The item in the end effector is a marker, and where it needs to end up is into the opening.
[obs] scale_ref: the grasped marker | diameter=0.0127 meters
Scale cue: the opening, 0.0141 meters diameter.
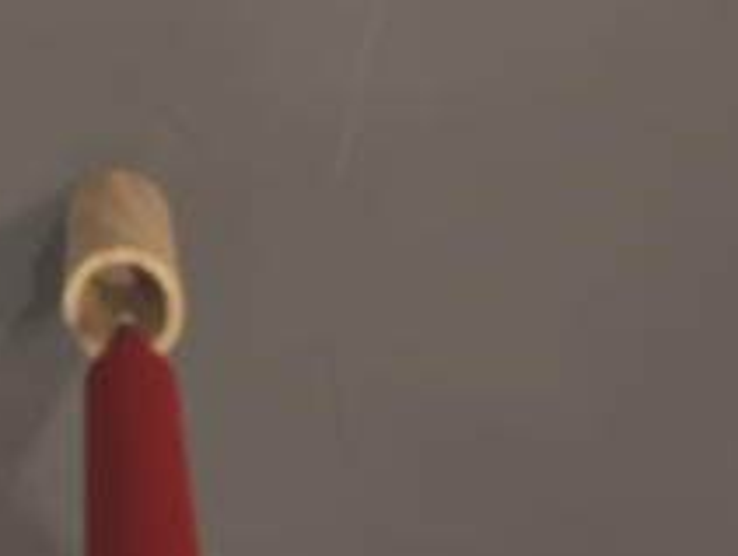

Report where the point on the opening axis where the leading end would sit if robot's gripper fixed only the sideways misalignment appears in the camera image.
(124, 319)
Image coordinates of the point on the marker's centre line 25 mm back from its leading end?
(131, 394)
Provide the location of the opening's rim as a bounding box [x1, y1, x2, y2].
[77, 261, 169, 353]
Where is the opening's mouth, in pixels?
(123, 307)
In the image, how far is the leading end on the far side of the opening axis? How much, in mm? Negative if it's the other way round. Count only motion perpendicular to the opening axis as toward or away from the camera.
0
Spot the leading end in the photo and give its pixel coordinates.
(125, 317)
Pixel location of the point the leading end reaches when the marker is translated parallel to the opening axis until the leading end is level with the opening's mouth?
(125, 305)
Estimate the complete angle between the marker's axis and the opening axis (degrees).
0
